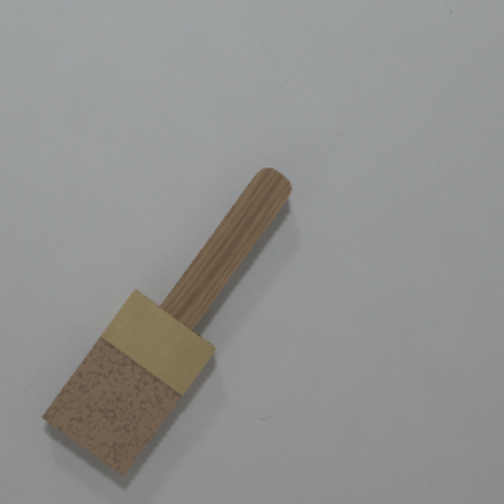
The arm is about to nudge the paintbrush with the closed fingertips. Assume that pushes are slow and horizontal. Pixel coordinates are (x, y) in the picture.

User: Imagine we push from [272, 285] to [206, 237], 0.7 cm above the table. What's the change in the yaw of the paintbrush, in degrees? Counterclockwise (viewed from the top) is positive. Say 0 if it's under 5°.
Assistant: 23
